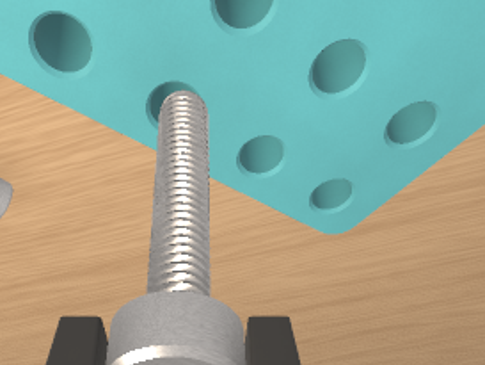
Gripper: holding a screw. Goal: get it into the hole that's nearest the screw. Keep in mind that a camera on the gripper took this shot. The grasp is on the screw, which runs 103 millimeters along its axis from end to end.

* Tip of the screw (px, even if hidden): (184, 113)
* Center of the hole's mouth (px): (174, 109)
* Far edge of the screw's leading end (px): (185, 135)
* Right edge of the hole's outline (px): (199, 108)
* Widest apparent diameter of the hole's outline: 49 px
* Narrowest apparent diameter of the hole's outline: 46 px
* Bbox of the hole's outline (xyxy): [150, 85, 199, 131]
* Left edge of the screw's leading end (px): (162, 114)
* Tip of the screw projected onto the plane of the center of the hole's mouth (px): (182, 92)
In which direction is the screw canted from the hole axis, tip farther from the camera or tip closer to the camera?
Farther
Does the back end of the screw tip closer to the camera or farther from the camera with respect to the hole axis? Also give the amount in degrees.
6° closer
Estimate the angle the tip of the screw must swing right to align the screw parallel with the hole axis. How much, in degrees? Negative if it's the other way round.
-3
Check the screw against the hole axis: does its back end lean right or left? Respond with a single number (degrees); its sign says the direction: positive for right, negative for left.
-3
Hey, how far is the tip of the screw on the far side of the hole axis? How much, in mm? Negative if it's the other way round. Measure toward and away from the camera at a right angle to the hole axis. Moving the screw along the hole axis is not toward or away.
-5.8
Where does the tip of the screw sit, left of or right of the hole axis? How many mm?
3.0 mm right
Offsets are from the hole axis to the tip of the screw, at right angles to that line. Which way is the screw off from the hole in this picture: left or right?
right
